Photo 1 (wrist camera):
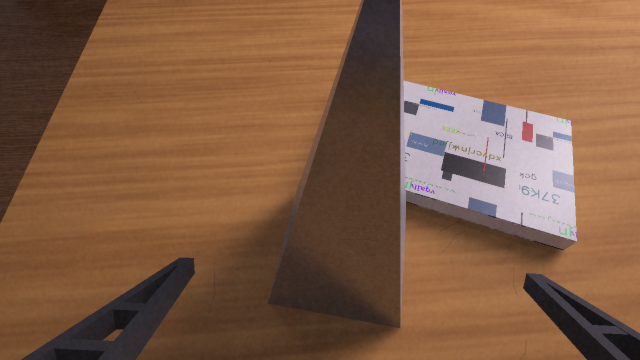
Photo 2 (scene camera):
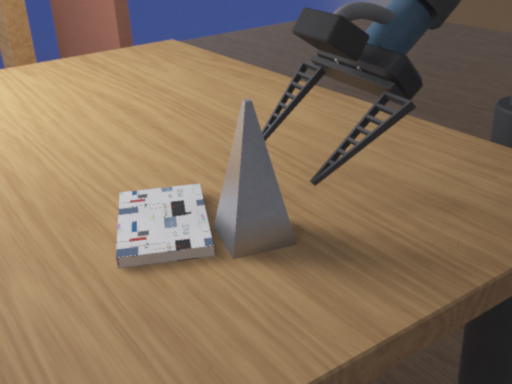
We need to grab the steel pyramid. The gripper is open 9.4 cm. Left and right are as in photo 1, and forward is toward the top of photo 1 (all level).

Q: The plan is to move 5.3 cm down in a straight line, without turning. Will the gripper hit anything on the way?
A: No
